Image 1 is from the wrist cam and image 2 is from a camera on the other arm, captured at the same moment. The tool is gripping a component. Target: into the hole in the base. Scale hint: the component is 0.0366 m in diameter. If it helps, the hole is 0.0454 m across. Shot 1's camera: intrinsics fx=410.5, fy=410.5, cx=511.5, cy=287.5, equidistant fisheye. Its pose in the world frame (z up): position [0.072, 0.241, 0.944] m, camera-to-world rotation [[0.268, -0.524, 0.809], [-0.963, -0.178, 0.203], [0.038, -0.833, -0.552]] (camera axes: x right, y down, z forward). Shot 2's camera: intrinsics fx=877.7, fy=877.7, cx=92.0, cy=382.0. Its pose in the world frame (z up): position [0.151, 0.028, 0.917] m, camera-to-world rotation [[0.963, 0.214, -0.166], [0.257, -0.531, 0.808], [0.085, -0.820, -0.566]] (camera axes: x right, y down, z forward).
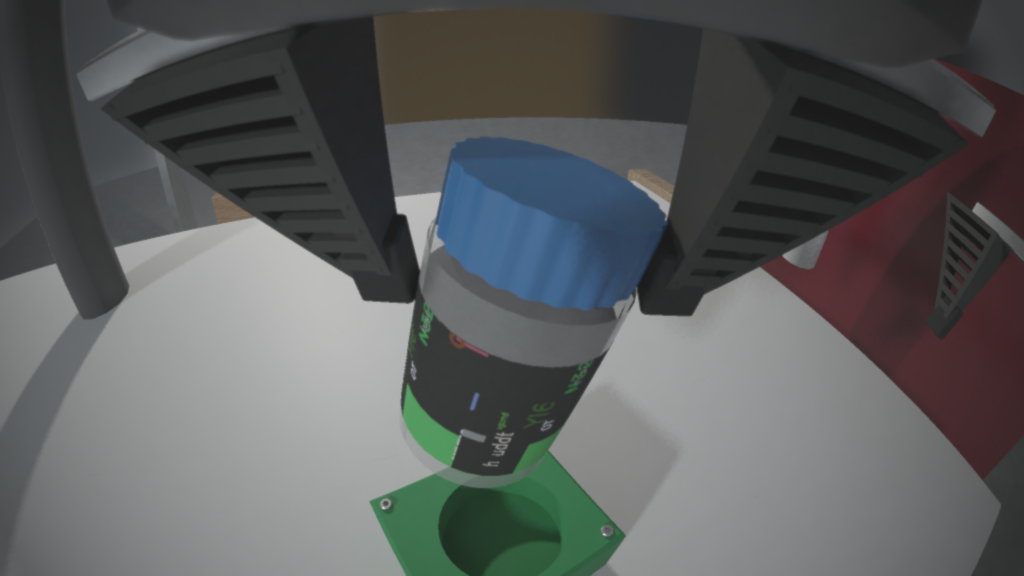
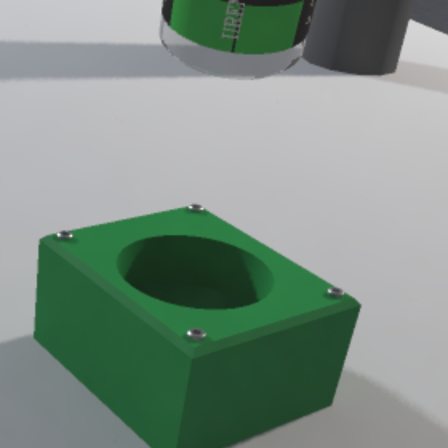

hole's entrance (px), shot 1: [502, 525]
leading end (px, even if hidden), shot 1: [474, 424]
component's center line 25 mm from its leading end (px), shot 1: [499, 353]
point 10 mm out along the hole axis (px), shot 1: [503, 513]
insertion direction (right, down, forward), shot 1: [-0.04, 0.83, 0.55]
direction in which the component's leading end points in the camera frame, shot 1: [-0.27, 0.79, 0.54]
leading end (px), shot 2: [229, 46]
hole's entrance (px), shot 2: [195, 269]
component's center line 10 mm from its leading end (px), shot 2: [236, 8]
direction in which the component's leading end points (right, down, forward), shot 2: [-0.07, 0.67, 0.74]
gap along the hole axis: 59.6 mm
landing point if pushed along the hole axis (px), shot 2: [194, 257]
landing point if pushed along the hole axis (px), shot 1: [479, 522]

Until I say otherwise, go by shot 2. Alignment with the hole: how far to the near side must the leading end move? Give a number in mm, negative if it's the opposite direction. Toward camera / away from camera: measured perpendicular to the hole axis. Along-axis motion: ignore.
8.0

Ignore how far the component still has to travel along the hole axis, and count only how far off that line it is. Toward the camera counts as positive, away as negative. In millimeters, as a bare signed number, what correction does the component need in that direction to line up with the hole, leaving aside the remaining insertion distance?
8.0

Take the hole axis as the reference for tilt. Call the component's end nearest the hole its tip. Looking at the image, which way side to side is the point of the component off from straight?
Left

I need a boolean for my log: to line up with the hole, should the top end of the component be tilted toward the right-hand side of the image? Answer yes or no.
no

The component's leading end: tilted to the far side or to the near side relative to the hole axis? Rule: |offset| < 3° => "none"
far side

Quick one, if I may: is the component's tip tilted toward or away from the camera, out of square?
Away

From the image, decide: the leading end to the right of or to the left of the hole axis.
left

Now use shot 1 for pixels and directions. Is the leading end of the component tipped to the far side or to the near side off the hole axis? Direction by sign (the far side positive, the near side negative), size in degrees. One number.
1
